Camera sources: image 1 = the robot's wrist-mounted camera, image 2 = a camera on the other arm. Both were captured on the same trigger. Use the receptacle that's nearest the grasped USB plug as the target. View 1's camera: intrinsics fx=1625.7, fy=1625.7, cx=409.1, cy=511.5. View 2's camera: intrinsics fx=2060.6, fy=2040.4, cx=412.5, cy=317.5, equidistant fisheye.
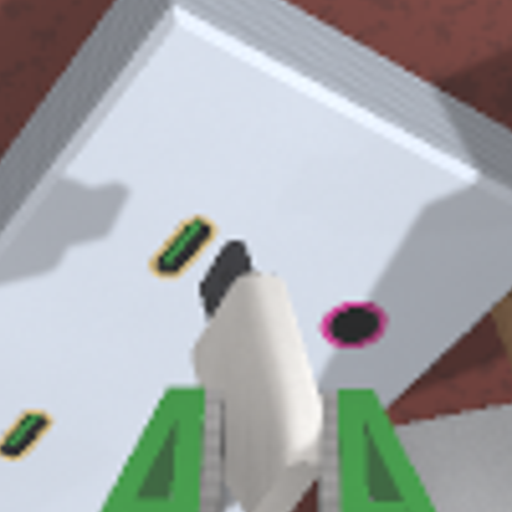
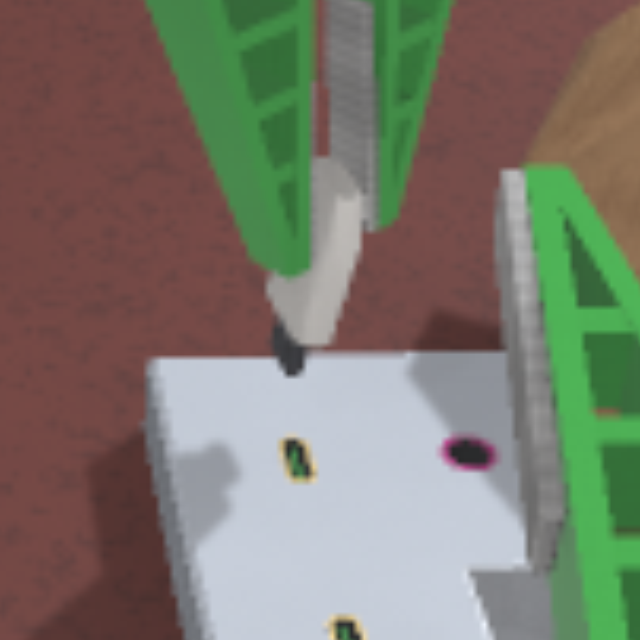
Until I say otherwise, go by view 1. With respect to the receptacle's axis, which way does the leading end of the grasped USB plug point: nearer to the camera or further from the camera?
Nearer
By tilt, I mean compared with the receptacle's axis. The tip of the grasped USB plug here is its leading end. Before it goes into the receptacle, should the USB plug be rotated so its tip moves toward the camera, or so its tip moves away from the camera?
It should be rotated so its tip moves away from the camera.
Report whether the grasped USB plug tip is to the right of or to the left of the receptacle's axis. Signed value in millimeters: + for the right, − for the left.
4
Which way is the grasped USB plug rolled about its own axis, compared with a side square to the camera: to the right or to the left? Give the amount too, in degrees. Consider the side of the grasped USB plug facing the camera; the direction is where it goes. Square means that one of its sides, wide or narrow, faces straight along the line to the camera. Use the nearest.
35° right
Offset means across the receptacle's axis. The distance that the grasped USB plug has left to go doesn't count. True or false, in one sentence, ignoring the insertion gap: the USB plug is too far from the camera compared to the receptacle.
False, it is not too far from the camera.
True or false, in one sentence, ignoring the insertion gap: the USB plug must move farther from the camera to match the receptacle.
True, it must move farther from the camera.
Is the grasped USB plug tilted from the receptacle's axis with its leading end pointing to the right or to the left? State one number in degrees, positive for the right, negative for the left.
-7
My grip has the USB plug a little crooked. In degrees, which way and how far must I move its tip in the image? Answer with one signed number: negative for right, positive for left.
-7°
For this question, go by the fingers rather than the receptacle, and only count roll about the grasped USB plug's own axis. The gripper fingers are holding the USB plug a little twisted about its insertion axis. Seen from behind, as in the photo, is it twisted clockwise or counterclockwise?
Clockwise
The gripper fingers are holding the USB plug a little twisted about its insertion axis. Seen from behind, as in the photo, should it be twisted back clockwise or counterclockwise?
Counterclockwise
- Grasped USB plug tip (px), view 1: (221, 265)
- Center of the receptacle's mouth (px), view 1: (183, 248)
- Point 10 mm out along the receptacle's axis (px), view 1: (189, 313)
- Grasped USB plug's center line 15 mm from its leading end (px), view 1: (253, 380)
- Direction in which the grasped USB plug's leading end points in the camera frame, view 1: [-0.27, -0.82, 0.50]
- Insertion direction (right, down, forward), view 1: [-0.15, -0.79, 0.60]
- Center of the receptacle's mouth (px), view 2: (297, 459)
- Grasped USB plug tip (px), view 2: (284, 360)
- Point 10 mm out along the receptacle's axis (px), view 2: (304, 400)
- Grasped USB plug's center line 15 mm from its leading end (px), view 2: (312, 267)
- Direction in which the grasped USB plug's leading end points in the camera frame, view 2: [-0.27, 0.82, 0.51]
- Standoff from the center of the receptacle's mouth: 11 mm
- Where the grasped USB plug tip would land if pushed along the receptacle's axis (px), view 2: (277, 423)
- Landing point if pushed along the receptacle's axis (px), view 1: (213, 194)
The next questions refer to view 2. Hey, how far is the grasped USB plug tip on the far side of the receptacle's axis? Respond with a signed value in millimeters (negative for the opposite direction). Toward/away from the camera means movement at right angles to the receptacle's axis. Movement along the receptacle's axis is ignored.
8
